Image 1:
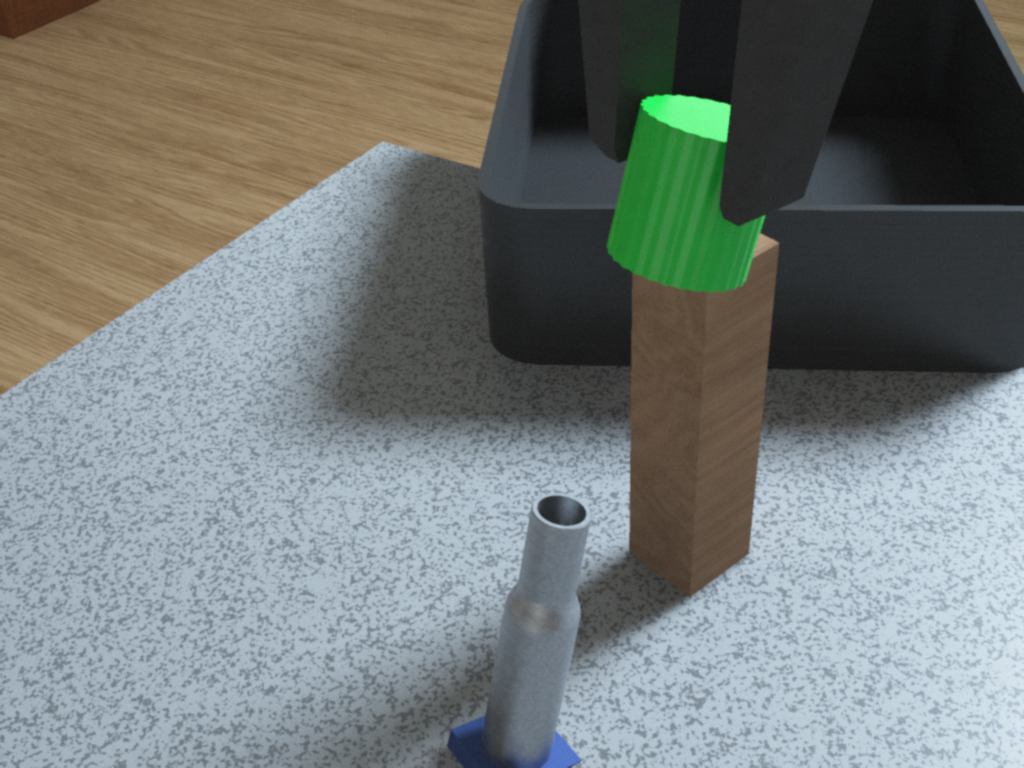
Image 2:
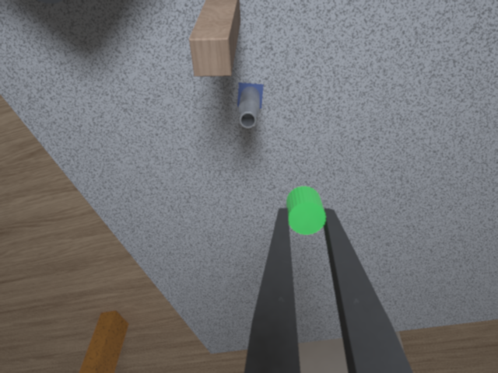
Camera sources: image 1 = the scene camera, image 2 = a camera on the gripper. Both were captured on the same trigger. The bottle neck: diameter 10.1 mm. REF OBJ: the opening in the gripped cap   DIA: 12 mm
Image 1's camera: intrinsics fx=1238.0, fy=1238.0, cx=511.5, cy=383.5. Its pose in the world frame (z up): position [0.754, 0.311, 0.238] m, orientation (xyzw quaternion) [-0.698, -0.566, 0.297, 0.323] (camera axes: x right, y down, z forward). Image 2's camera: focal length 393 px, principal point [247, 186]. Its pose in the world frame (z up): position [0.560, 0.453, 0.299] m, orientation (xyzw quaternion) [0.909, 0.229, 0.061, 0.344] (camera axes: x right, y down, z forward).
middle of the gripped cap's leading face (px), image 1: [676, 261]
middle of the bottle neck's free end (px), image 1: [561, 510]
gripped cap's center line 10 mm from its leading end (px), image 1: [698, 179]
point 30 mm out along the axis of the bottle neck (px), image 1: [592, 353]
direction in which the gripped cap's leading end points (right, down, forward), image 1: [-0.18, 0.87, 0.46]
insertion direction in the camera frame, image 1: [-0.13, 0.85, 0.51]
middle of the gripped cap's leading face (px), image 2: [303, 201]
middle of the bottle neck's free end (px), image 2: [247, 120]
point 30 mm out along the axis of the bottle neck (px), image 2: [246, 138]
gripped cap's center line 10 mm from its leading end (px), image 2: [305, 211]
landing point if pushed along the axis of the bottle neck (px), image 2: [293, 151]
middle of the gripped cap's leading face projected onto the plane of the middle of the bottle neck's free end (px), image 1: [587, 658]

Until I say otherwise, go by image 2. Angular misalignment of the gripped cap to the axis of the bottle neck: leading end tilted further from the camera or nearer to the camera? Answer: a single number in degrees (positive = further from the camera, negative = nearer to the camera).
4

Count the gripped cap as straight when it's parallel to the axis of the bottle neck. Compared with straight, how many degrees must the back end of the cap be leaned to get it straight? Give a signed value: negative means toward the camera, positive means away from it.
+4°

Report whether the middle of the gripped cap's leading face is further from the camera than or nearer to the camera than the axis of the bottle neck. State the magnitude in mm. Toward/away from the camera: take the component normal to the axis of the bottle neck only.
22.0 mm further
